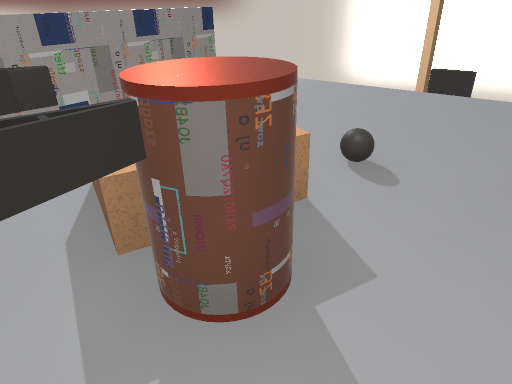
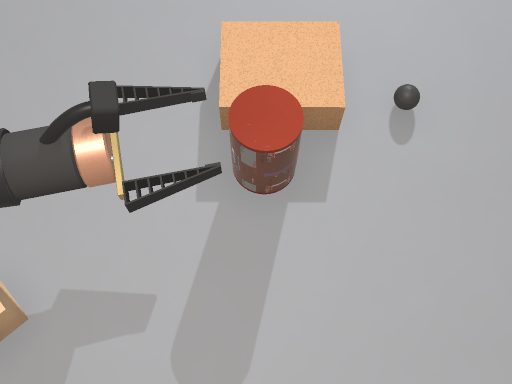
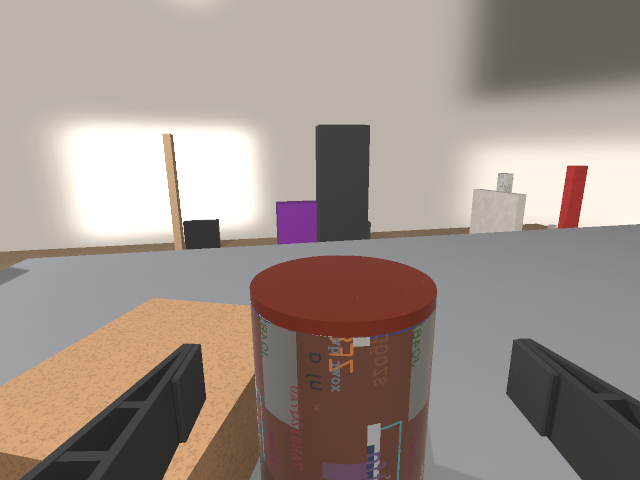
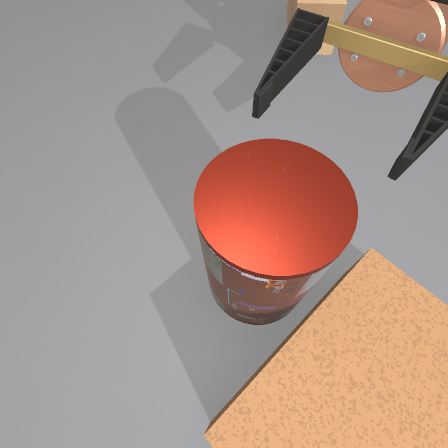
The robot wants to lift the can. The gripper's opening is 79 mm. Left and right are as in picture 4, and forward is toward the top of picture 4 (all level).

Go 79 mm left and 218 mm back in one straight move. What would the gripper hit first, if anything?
The can
